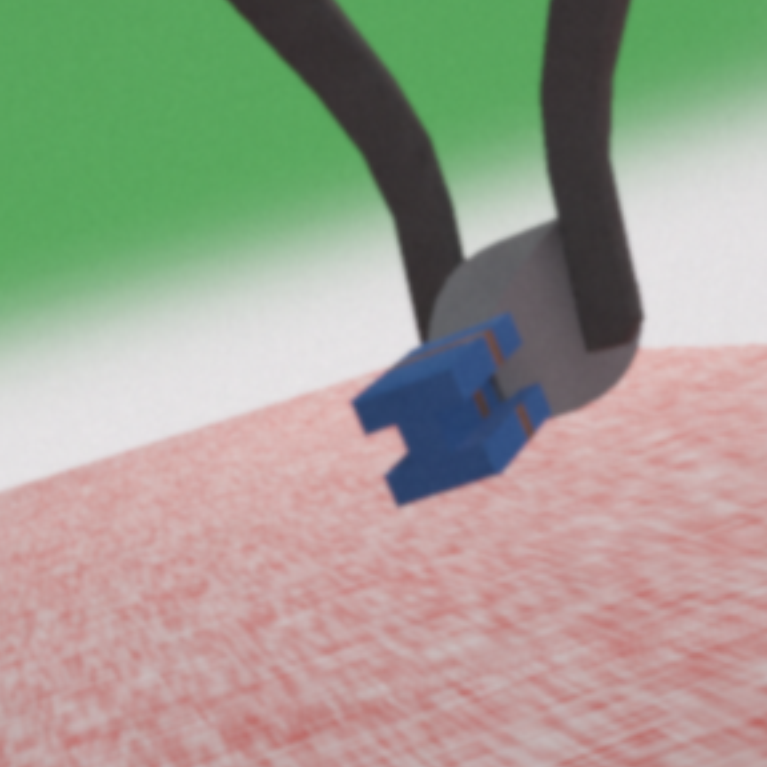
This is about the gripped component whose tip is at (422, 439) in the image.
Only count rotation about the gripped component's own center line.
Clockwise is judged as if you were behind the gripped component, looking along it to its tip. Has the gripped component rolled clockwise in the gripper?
Yes
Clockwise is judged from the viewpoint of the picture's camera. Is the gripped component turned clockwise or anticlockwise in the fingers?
Anticlockwise
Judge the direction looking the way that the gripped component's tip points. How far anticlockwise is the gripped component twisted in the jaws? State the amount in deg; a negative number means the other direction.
-5
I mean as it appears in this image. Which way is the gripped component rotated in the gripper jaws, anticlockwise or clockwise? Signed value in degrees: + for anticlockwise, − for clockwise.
+5
